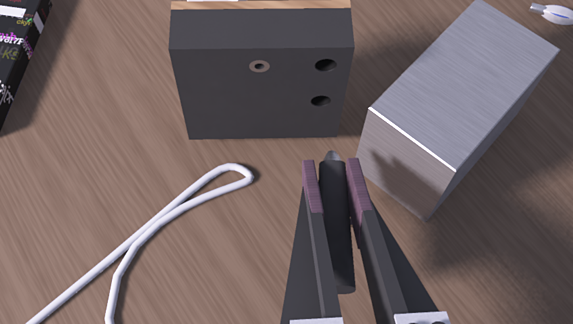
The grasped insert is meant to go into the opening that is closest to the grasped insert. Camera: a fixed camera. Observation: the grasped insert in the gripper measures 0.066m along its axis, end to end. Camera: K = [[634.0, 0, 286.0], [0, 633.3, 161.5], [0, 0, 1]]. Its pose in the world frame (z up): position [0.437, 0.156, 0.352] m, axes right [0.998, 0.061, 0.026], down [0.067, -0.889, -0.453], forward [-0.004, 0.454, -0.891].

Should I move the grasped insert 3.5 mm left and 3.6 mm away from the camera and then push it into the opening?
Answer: No. That move goes the wrong way. Swing the grasped insert's rear end 2° right, pivoting on its leading end. Move the grasped insert 3.5 mm left and 3.6 mm towards the camera. Then guide it straight in.
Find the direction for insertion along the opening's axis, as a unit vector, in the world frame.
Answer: [-0.09, 1.00, 0.00]
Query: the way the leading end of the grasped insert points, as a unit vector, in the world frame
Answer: [-0.05, 1.00, -0.01]
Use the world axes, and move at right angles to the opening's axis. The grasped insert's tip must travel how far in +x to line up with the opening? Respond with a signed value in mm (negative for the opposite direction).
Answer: -3.9
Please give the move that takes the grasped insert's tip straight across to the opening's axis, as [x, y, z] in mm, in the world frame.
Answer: [-3.9, -0.4, 3.2]
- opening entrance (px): [320, 101]
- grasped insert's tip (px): [331, 152]
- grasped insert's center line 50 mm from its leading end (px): [334, 253]
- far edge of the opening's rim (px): [321, 106]
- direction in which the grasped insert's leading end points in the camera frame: [0.01, -0.89, 0.46]
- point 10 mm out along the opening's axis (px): [321, 118]
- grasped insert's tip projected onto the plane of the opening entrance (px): [328, 104]
